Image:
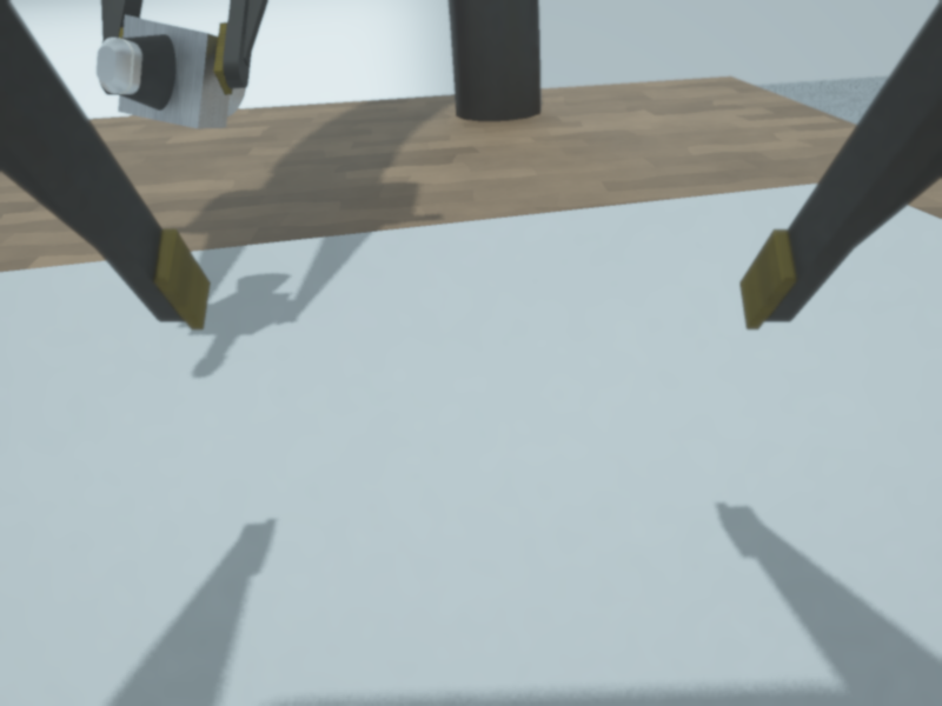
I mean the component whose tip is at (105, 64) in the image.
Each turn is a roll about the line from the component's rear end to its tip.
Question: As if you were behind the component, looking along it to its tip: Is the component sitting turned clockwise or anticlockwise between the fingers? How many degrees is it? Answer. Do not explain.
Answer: Anticlockwise, 14 deg
